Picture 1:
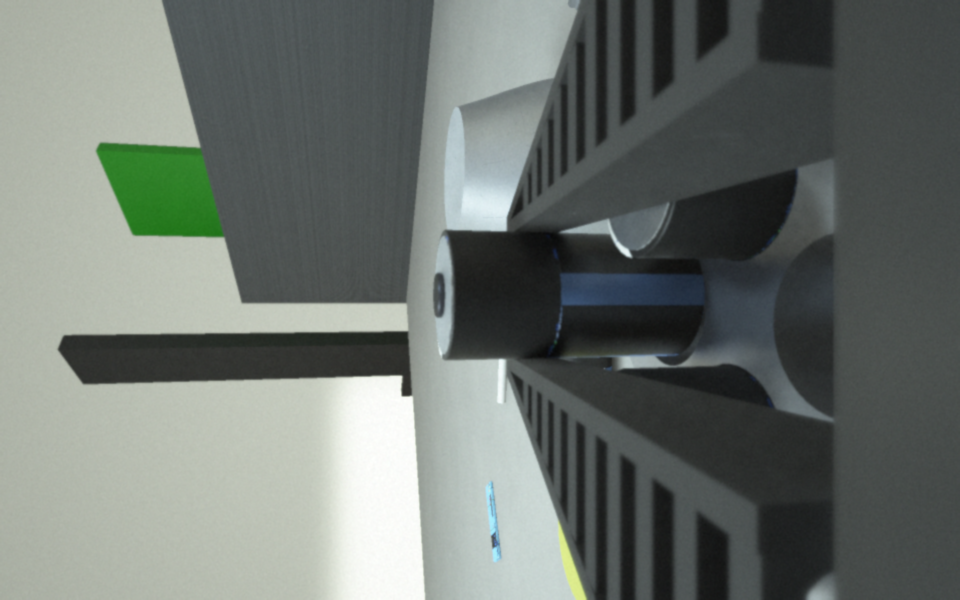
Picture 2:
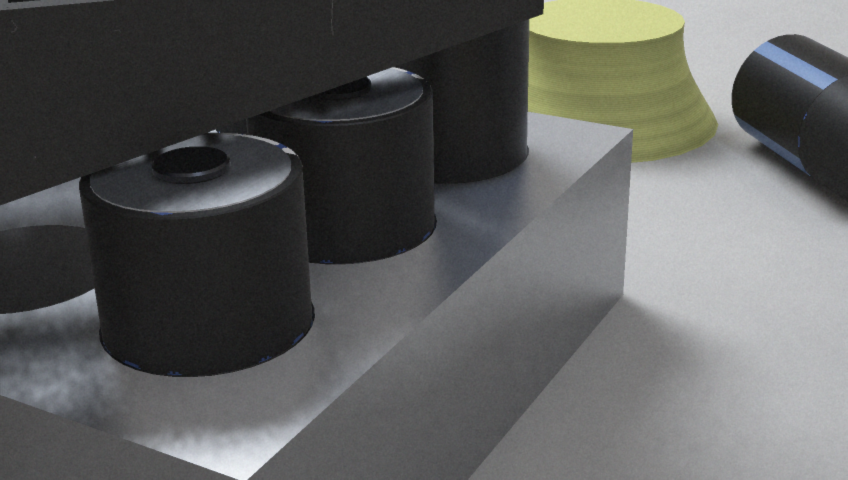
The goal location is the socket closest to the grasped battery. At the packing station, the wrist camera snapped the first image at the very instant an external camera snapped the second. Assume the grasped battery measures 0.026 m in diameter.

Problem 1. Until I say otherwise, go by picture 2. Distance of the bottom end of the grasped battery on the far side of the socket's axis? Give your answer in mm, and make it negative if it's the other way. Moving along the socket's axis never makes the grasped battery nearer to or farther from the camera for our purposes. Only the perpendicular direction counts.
-2.2

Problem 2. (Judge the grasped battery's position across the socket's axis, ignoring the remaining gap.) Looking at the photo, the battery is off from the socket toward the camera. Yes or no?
Yes

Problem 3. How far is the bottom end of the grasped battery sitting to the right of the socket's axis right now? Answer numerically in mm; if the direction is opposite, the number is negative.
-0.1

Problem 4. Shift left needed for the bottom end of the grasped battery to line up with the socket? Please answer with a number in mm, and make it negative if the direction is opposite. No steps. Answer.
-0.1

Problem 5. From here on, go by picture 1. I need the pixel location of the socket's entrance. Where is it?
(669, 304)

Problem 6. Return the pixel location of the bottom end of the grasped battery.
(670, 295)

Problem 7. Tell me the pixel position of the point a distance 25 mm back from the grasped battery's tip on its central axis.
(561, 295)

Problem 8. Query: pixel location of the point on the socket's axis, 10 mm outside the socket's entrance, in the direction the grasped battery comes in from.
(626, 304)

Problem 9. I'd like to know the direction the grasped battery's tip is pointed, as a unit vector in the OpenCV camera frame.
[0.98, 0.00, 0.20]

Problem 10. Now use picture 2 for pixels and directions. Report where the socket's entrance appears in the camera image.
(448, 149)

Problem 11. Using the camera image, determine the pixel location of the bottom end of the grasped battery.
(447, 154)

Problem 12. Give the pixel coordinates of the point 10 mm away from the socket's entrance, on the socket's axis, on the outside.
(448, 92)

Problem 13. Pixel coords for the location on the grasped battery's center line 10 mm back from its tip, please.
(447, 96)

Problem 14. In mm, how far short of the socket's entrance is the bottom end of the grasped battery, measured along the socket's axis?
0.2 mm

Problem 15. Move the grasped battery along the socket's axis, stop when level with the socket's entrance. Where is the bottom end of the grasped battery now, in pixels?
(447, 154)

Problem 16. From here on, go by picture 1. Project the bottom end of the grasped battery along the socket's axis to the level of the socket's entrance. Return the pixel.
(671, 295)
